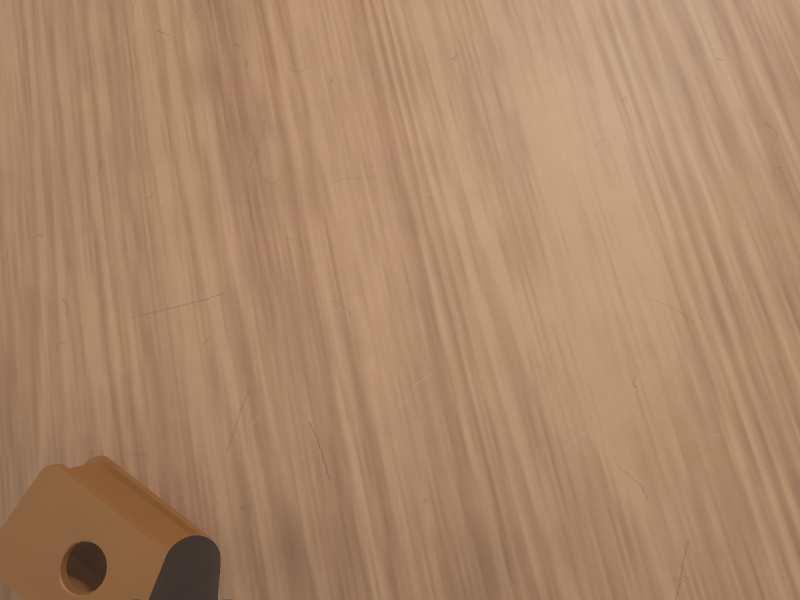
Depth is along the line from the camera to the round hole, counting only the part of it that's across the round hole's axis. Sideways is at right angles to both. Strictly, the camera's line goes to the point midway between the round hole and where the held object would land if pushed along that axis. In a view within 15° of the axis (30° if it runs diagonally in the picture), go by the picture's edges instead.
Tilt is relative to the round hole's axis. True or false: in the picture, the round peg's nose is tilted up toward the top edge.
True

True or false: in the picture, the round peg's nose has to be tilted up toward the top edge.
False

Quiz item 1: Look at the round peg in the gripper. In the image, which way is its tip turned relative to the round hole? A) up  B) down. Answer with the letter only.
A

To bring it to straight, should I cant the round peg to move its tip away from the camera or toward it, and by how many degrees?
Tip toward the camera, 21°

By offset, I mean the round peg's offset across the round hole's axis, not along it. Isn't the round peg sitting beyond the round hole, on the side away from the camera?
No

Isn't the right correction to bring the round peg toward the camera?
No

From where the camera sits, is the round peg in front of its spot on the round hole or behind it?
in front
